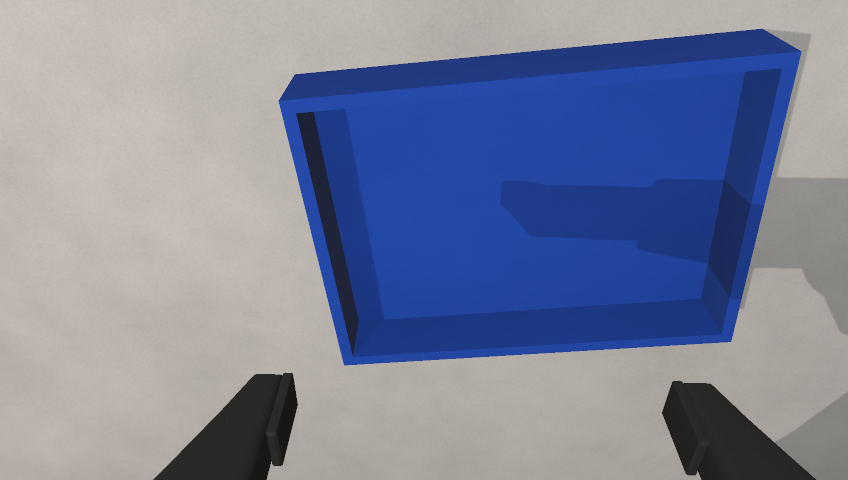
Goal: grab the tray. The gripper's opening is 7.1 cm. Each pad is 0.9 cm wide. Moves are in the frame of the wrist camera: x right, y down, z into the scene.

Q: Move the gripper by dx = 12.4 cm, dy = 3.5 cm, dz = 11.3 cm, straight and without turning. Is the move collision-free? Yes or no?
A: Yes

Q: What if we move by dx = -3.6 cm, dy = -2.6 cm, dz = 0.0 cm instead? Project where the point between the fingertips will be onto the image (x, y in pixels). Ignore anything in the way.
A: (291, 257)

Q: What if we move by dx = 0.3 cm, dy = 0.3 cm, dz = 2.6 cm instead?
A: (483, 376)
